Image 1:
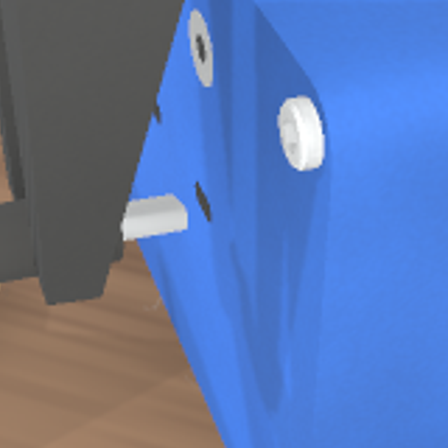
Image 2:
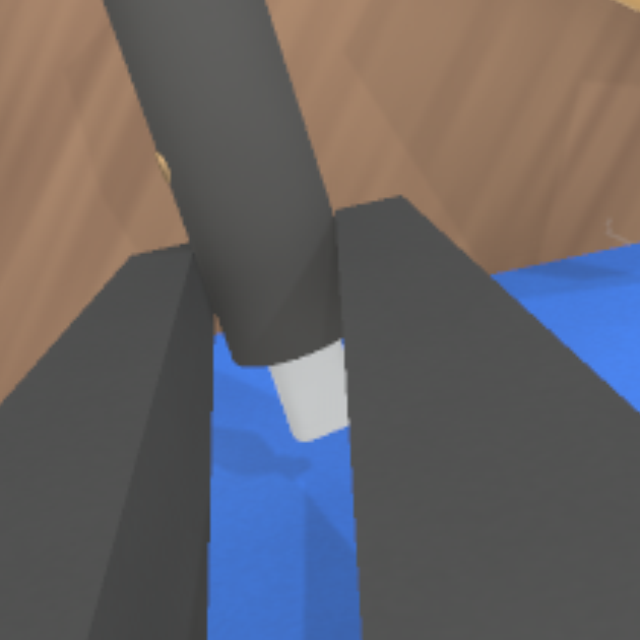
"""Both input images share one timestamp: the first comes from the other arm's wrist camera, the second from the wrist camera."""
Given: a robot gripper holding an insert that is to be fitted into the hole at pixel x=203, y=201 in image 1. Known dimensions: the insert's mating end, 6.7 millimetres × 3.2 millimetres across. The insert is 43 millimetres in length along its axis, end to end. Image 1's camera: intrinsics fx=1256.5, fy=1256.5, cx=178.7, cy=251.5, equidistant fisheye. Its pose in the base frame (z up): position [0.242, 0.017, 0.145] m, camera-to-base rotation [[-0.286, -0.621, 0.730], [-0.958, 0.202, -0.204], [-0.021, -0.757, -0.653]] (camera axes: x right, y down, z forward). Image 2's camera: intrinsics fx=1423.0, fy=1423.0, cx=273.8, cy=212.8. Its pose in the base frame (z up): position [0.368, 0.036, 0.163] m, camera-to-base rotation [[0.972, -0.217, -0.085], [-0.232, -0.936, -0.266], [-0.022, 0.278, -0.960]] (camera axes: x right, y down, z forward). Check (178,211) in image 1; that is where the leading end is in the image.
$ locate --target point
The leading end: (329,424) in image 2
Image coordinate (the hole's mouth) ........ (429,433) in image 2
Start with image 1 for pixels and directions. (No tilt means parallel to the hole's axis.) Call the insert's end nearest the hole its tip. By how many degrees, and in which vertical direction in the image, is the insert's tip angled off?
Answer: 2° down
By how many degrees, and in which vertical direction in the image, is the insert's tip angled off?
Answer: 2° down
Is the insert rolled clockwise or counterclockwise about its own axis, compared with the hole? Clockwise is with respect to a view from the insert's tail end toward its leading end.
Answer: Counterclockwise
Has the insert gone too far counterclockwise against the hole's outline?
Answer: Yes
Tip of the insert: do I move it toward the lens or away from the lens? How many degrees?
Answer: Toward the lens, 6°
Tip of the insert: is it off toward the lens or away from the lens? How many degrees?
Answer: Away from the lens, 6°
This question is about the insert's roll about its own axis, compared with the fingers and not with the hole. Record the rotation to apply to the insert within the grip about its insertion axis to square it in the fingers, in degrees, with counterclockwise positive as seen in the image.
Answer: -15°
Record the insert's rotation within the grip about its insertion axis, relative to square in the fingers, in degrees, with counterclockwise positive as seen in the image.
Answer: +15°
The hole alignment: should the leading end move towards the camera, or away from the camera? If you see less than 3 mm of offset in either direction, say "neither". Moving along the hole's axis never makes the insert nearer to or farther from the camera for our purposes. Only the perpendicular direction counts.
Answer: Away
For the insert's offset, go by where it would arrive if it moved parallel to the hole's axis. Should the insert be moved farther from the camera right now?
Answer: Yes
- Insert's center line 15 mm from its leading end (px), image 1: (62,231)
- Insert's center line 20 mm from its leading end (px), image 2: (260,222)
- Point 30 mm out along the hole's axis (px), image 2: (359,124)
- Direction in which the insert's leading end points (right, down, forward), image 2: [0.30, 0.89, 0.35]
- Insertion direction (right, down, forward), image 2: [0.23, 0.94, 0.27]
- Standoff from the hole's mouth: 6 mm
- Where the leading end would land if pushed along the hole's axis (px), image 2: (343,481)
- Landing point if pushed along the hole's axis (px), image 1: (222,202)
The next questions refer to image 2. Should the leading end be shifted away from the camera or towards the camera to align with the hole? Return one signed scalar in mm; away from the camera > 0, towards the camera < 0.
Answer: 6
